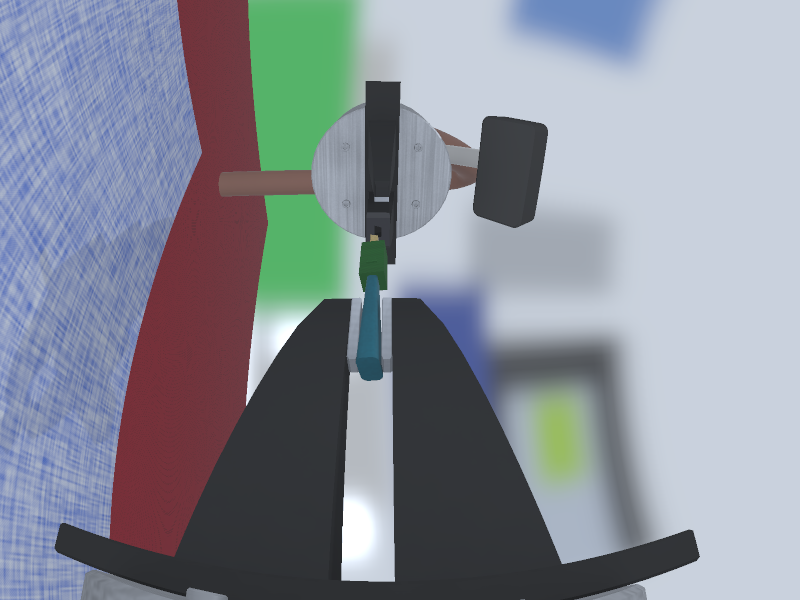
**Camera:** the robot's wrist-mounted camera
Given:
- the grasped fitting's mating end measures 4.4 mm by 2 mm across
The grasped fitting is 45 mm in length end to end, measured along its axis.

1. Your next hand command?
Tilt the grasped fitting's rear end 12.9° nearer to the camera, pivoting on its leading end. Roll it 8.8° clockwise, as seen from its rear end. Move the grasped fitting 0.8 mm to the right and 9.7 mm further from the camera. Then guide it straight in.
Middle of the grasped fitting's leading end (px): [375, 240]
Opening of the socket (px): [378, 232]
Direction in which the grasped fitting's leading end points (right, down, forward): [-0.02, -0.70, 0.71]

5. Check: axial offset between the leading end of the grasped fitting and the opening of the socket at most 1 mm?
No
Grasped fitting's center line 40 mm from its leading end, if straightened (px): [373, 317]
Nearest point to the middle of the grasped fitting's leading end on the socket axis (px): [377, 269]
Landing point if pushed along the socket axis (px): [376, 207]
